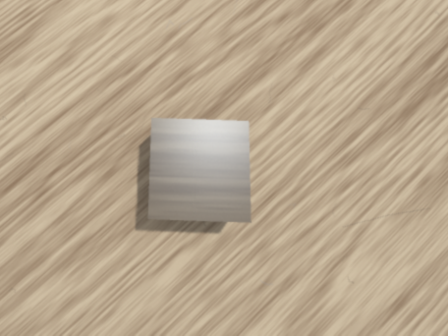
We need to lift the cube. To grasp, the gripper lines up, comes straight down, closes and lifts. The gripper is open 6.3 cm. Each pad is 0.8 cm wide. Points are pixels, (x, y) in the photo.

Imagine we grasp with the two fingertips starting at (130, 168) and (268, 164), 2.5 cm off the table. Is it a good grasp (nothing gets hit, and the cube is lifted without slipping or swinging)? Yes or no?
Yes
